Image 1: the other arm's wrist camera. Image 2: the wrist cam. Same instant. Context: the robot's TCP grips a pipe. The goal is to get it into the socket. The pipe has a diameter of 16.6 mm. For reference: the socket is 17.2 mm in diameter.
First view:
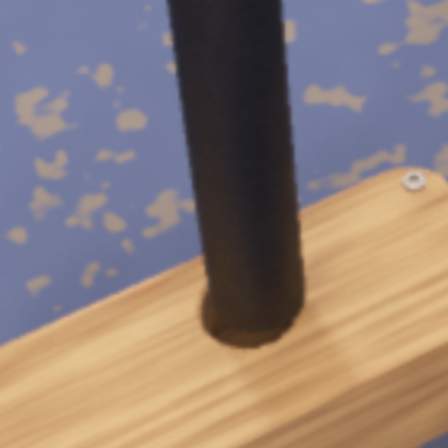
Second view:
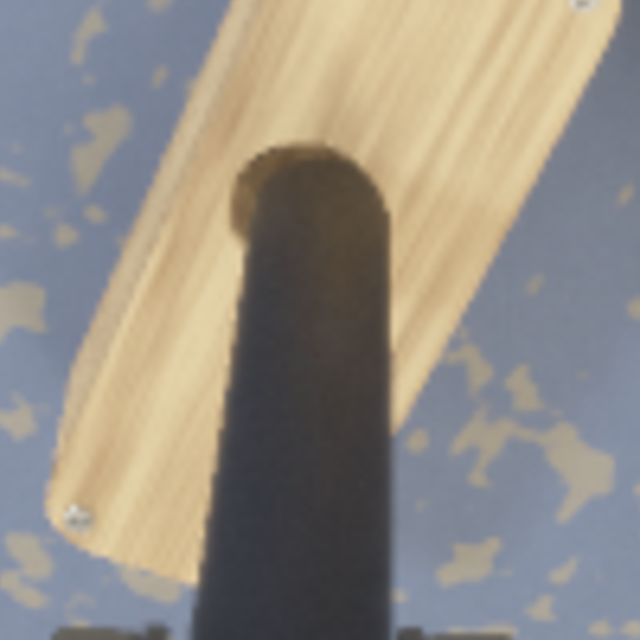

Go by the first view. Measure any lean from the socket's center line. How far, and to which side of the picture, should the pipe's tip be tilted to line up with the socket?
2° to the right

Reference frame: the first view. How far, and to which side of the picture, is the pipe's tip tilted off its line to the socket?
2° to the left

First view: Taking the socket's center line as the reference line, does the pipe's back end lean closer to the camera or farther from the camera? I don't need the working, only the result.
farther

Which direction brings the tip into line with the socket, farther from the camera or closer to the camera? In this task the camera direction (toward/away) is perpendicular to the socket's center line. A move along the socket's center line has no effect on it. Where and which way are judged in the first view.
farther

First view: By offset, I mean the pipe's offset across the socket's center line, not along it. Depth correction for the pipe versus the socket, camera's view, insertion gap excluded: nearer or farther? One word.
farther

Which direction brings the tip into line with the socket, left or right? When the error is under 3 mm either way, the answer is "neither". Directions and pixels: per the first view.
neither

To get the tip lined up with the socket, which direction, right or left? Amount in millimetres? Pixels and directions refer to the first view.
left, 1.9 mm
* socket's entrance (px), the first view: [248, 305]
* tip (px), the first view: [257, 295]
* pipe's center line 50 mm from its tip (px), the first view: [231, 68]
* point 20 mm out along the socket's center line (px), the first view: [235, 231]
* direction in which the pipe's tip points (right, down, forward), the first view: [-0.02, 0.77, 0.63]
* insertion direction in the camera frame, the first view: [-0.01, 0.72, 0.70]
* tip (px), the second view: [320, 221]
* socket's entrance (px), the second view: [301, 209]
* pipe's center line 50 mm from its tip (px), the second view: [304, 453]
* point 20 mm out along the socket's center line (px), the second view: [301, 298]
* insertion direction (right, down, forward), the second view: [0.02, -0.36, 0.93]
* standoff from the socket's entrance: 3.9 mm
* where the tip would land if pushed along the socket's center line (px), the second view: [319, 205]
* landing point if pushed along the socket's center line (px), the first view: [260, 309]
